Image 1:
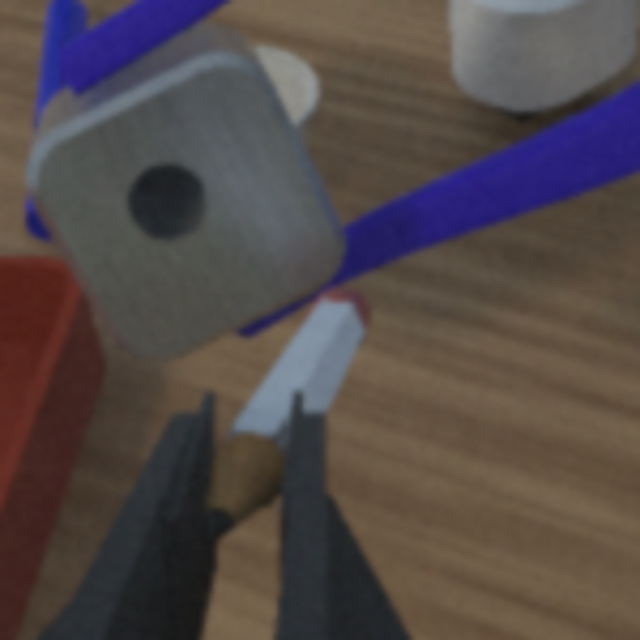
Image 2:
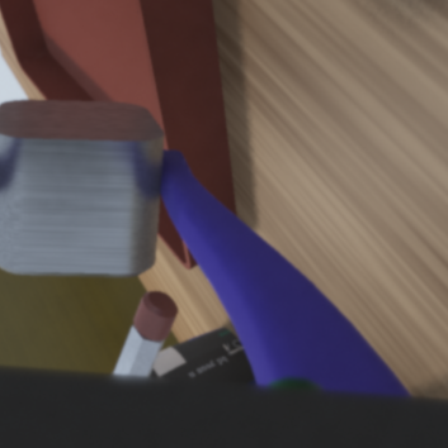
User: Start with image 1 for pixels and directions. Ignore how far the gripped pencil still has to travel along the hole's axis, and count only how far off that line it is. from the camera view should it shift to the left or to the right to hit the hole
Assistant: to the left

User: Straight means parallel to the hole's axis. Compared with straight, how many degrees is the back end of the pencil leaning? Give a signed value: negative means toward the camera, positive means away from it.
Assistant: -10.7°

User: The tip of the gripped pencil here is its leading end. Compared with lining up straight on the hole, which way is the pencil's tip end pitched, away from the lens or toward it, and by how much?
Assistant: Away from the lens, 10.7°

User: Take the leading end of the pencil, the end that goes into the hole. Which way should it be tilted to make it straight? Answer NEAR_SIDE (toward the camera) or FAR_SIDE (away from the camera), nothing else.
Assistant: NEAR_SIDE

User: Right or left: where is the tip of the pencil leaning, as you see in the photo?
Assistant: right

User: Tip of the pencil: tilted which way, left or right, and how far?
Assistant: 12.9° to the right

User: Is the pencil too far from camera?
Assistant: Yes

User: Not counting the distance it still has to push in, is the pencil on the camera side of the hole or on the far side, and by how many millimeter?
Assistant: On the far side, 19.8 mm.
